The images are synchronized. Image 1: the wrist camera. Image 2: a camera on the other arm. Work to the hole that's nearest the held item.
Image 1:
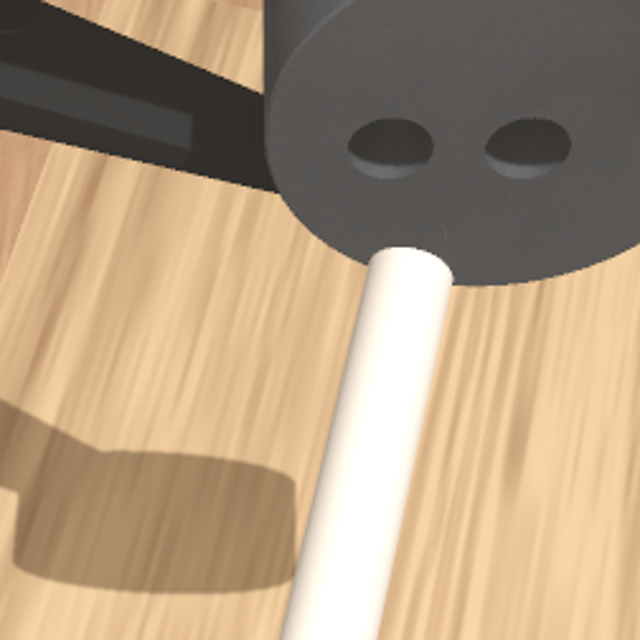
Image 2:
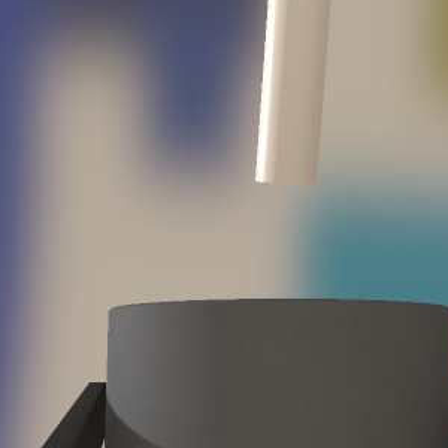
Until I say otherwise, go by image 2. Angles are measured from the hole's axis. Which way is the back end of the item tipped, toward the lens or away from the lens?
Toward the lens
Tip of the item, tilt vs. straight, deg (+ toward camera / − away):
-13°
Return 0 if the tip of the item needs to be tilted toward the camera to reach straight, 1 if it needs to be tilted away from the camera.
0
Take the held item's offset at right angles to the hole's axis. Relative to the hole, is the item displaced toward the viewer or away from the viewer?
Away from the viewer
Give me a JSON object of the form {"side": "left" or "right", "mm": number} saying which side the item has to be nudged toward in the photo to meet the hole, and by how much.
{"side": "right", "mm": 0.9}
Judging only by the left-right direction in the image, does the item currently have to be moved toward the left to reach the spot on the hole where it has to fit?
No
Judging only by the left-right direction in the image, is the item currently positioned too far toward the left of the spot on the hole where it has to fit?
Yes
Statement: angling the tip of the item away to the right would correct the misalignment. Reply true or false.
true
